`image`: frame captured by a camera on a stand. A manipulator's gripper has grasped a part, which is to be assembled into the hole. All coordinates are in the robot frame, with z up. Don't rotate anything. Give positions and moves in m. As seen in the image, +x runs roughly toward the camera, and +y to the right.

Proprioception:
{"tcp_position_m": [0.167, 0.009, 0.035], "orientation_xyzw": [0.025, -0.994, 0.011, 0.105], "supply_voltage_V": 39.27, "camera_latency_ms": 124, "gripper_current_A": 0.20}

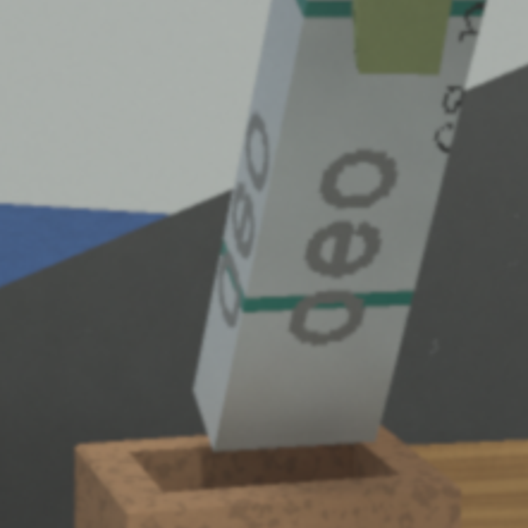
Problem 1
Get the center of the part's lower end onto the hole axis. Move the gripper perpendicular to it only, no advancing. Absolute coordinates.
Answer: [0.171, 0.007, 0.035]
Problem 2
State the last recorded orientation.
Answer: [0.025, -0.994, 0.011, 0.105]
